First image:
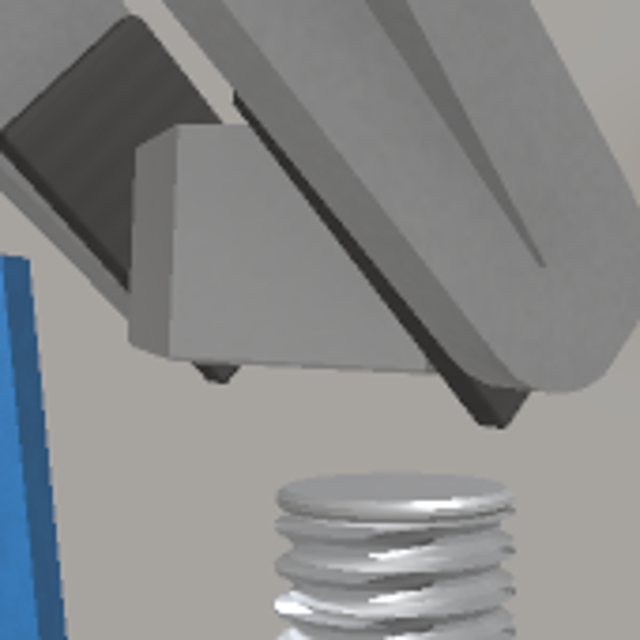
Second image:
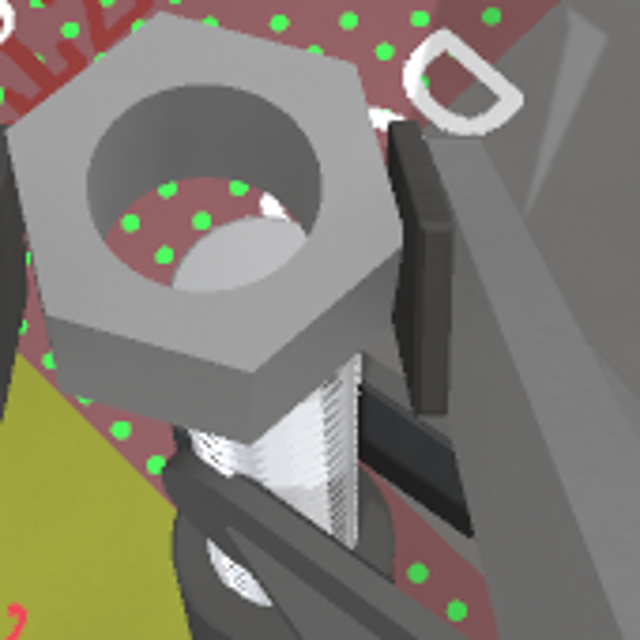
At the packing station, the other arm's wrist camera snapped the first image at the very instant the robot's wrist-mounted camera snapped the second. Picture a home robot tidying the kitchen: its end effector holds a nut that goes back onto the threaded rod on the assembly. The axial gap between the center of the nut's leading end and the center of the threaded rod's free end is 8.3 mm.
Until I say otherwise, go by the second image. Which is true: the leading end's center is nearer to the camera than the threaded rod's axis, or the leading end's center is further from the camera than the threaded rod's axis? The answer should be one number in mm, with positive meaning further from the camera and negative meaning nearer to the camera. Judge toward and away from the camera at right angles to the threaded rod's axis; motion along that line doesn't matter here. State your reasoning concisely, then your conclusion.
The second image: leading end at [206, 273], threaded rod at [261, 299]
The first image: leading end at [339, 357], threaded rod at [394, 486]
Let g be the gap along the axis, d the offset away from the second image's camera, and s the offset to the right in the second image
s ≈ -4.0 mm
In the second image it looks 2.4 mm out along the axis: 0.43 g + 0.9 d + 0.02 s = 2.4
In the first image it looks 8.5 mm out along the axis: 0.99 g + 0.09 d - 0.09 s = 8.5
Solving: g = 8.3 mm, d = -1.2 mm
So: -1.2
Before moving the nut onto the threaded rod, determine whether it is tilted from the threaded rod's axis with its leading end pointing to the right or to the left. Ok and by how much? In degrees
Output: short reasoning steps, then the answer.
Leading end at [206, 273]
10 mm back along its center line: [205, 210]
If it were straight, that would be at [197, 212]
The difference has a component of 7.4 px to the right
At about 13.9 px/mm, that's 7.4 / 13.9 = 0.5 mm
Its back end leans asin(0.5 / 10) = 3° that way, so its leading end points to the left
So: 3° left
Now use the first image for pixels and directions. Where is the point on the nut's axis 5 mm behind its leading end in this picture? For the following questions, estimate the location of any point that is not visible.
[342, 282]
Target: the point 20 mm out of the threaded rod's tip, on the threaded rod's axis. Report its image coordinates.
[394, 178]
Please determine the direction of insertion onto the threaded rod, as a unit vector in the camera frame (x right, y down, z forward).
[0.00, 1.00, -0.03]
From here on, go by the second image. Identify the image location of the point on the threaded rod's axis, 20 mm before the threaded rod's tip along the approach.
[250, 179]
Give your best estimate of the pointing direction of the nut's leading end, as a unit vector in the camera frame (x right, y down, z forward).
[-0.03, 0.38, 0.93]
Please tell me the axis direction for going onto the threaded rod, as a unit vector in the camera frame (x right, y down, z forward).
[0.02, 0.36, 0.93]
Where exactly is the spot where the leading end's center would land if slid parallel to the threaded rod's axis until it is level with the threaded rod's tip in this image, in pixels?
[213, 318]
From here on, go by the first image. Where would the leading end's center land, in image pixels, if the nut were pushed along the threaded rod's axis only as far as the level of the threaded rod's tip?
[339, 482]
